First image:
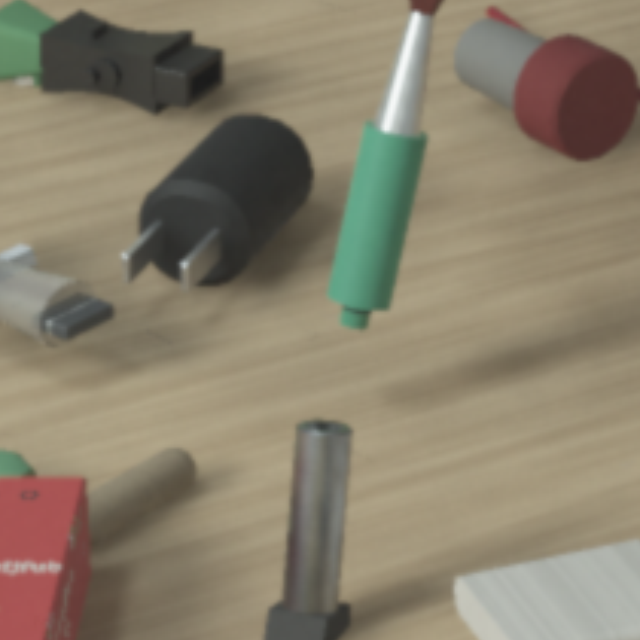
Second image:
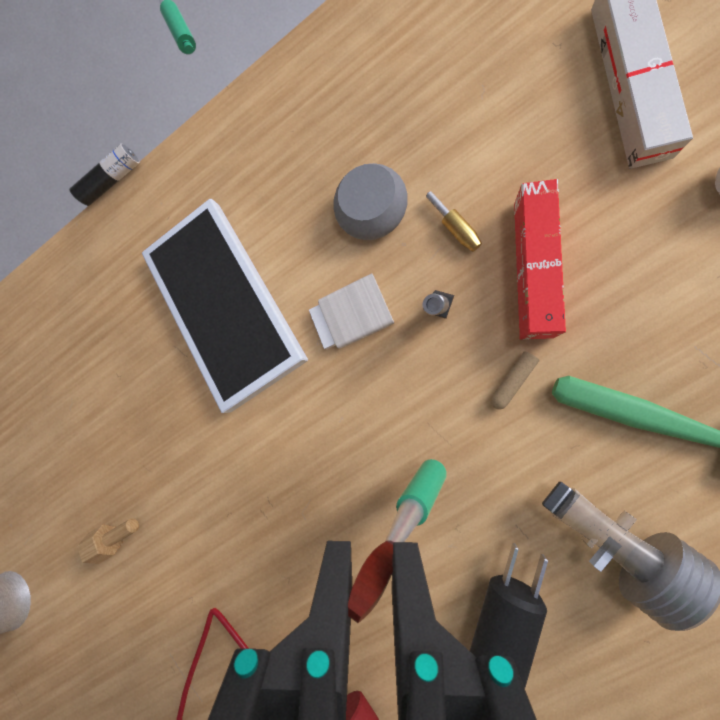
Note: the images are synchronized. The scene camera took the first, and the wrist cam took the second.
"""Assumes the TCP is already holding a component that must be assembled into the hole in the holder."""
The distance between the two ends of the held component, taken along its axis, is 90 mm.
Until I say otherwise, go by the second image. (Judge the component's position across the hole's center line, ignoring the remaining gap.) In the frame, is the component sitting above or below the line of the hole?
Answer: Below

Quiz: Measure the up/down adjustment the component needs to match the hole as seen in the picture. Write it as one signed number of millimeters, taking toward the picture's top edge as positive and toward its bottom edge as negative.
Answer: +77.3 mm

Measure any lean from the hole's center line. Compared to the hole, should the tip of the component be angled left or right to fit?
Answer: Left.

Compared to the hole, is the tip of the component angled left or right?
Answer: Right.
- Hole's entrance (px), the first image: (324, 426)
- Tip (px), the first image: (353, 325)
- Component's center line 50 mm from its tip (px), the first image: (408, 74)
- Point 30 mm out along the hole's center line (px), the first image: (339, 255)
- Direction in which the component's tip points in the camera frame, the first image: [-0.23, 0.96, 0.14]
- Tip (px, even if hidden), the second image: (435, 467)
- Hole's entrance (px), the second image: (433, 304)
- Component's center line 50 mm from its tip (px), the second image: (402, 526)
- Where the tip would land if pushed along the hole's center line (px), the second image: (435, 467)
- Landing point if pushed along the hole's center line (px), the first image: (353, 328)
